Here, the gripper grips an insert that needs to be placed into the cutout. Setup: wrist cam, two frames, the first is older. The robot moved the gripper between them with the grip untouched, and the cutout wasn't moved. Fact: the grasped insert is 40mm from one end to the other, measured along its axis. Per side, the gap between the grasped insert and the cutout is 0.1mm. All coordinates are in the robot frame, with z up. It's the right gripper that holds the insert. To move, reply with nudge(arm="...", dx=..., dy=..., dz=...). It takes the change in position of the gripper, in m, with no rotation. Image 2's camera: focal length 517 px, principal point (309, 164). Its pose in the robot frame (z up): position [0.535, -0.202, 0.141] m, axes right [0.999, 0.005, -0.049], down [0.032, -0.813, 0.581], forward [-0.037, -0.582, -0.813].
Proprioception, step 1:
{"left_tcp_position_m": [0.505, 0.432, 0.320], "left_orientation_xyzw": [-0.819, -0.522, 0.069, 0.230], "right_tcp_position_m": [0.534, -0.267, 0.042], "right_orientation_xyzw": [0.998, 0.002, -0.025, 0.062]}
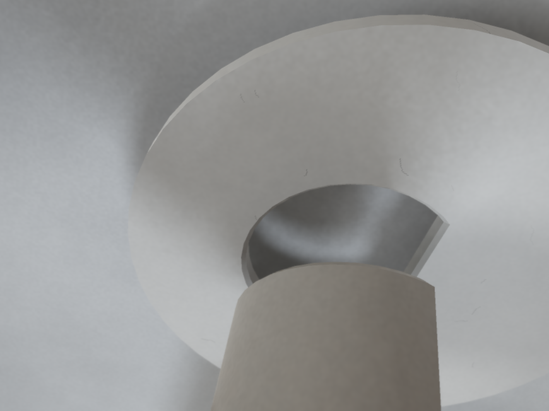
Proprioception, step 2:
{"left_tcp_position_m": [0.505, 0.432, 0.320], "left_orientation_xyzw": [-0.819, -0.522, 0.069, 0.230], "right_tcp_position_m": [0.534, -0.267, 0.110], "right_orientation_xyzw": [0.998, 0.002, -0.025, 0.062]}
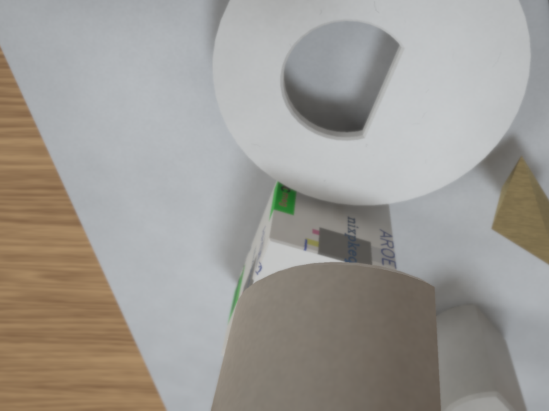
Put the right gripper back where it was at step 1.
nudge(arm="right", dx=0.000, dy=0.000, dz=-0.068)
